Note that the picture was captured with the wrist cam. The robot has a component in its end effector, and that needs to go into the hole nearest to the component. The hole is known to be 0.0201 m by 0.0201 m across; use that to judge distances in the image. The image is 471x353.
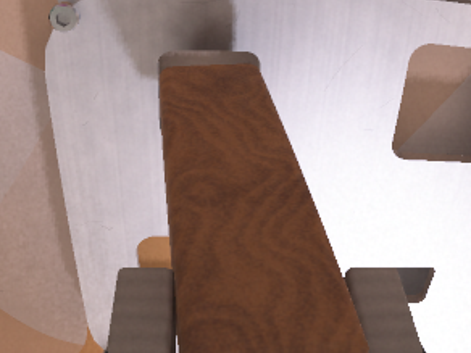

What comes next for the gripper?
Swing the component's tail end 5° left, pivoting on its tip. Shift the component 2 mm to the far side. Then push it straight in.

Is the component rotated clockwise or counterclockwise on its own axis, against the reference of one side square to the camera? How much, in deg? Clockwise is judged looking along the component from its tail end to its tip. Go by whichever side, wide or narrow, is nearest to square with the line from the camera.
clockwise, 11°

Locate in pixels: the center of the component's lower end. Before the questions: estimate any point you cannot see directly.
(209, 107)

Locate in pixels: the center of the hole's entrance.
(208, 96)

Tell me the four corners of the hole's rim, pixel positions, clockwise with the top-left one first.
(156, 50), (261, 51), (255, 139), (160, 138)

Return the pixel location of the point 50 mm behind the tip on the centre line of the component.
(252, 306)

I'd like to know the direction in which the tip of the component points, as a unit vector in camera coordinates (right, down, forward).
[-0.09, -0.65, 0.75]

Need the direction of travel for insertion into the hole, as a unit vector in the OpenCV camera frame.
[0.00, -0.66, 0.75]

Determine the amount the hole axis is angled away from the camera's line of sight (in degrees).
27°

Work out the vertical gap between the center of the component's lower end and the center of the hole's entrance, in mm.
9 mm

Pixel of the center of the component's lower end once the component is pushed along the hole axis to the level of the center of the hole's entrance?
(209, 87)
